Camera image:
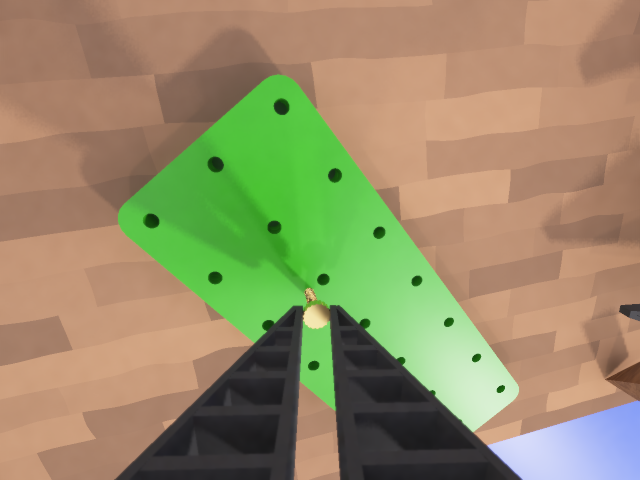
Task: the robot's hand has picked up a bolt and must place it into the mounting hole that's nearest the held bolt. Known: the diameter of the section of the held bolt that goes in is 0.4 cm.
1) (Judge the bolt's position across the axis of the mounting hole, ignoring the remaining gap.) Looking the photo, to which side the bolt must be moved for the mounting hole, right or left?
Right
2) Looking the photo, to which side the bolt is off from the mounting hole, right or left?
Left
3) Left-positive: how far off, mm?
7.0 mm
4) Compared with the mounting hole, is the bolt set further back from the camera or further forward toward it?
Further back
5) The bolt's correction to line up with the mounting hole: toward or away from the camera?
Toward
